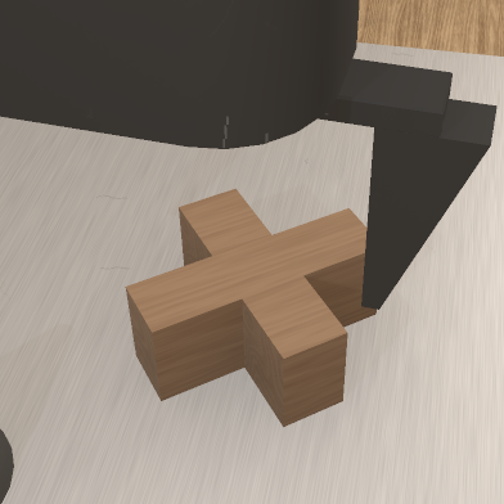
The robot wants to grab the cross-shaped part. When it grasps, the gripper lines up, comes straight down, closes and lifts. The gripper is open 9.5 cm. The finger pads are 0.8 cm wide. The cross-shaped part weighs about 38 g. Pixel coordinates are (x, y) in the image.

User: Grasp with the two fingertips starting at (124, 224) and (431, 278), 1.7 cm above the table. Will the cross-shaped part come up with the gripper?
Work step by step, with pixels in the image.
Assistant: Way in: clear.
The fingers overlap it by 1.2 cm from their tips.
Width at the pads: 6.1 cm
Once gripped, the pads press on it head-on.
Weight: about 38 g
Center of mass: (258, 301), 1.9 cm horizontally from the middle of where it's gripped
The pads can hold that.
Answer: Yes.
